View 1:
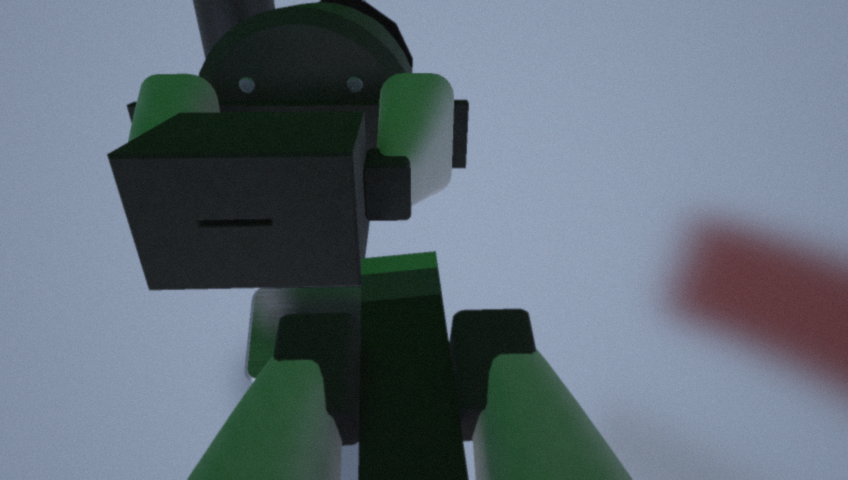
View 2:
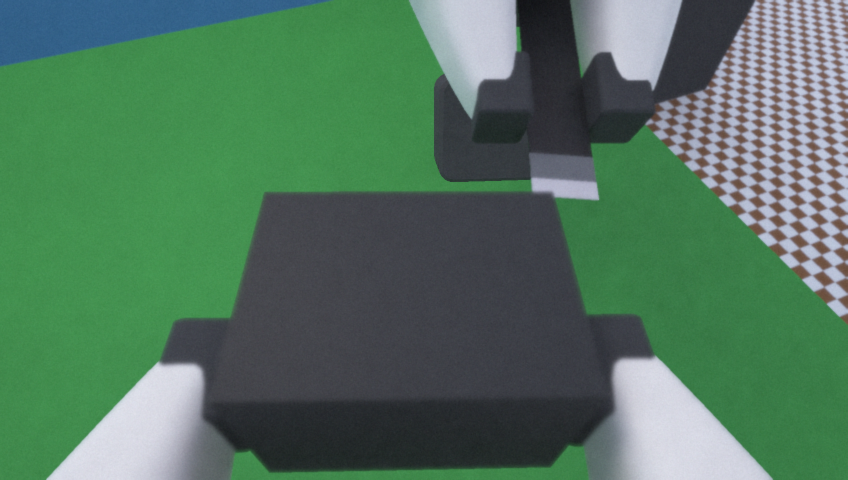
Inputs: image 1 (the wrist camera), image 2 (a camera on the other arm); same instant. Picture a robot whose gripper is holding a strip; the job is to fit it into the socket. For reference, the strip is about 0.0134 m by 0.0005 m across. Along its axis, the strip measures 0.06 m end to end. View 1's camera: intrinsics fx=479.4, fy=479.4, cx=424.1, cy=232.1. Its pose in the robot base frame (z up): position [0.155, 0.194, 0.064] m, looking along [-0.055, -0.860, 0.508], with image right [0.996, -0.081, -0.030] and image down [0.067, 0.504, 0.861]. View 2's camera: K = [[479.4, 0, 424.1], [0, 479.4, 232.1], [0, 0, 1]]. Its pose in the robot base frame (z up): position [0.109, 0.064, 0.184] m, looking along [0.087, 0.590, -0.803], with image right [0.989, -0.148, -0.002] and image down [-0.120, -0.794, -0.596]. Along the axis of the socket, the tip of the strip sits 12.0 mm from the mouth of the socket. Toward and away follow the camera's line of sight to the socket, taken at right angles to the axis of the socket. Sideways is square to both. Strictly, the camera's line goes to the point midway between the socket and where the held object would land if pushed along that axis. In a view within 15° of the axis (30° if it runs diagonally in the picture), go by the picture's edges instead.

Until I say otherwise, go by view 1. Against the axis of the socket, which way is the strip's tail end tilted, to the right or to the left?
Right

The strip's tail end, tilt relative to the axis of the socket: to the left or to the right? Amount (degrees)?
Right, 8°

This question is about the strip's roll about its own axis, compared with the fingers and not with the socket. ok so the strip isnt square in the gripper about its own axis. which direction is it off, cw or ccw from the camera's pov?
ccw

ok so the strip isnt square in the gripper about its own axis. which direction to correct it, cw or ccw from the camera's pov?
cw

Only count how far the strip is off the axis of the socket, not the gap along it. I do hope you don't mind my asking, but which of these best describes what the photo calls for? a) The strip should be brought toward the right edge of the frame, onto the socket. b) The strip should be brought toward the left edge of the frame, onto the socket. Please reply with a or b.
b

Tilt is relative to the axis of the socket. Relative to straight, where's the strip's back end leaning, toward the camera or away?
It's leaning away from the camera.

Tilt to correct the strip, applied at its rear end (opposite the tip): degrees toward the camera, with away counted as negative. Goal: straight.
14°

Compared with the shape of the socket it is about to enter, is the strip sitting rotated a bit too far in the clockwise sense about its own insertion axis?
No

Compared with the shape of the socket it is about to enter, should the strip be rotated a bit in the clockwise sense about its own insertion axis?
Yes

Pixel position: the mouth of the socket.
(235, 222)

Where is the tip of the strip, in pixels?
(398, 255)

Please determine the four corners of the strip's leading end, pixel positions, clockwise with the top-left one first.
(361, 258), (435, 251), (435, 253), (362, 260)

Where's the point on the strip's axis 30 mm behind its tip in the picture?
(409, 414)

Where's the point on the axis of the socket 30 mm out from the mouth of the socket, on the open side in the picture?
(171, 315)

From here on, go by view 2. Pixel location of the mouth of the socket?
(402, 250)

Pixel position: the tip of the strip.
(565, 198)

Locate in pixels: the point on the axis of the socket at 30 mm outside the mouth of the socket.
(403, 144)

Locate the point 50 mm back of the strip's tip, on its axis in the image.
(545, 16)

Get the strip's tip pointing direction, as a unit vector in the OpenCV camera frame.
[-0.03, 0.91, -0.42]

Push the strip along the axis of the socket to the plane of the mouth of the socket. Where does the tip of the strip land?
(579, 245)

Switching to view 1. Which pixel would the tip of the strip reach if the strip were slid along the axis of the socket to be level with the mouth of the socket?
(399, 225)
